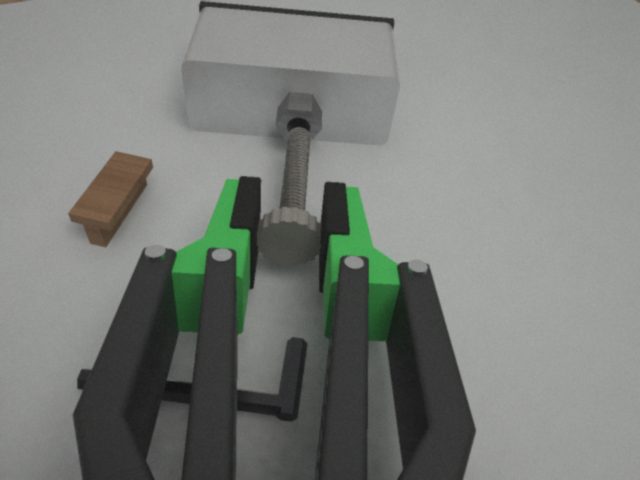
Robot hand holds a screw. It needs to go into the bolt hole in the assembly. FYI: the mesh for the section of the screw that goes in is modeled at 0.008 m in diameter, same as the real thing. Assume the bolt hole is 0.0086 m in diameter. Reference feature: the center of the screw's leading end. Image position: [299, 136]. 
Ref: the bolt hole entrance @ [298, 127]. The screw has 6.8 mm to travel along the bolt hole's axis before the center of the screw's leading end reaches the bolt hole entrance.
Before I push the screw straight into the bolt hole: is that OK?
No. Tilt the screw's tail end 2° to the far side, pivoting on its tip. Move the screw 1 mm left and 1 mm to the far side. Then slide it straight in.
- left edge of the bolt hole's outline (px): [286, 126]
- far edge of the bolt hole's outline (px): [297, 136]
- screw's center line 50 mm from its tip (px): [289, 239]
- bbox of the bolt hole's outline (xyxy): [286, 117, 310, 136]
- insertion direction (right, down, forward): [0.02, -0.76, 0.65]
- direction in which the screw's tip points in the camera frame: [0.03, -0.73, 0.69]
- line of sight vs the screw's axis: 36°
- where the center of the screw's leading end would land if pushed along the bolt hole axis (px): [300, 124]
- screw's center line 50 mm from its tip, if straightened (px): [291, 244]
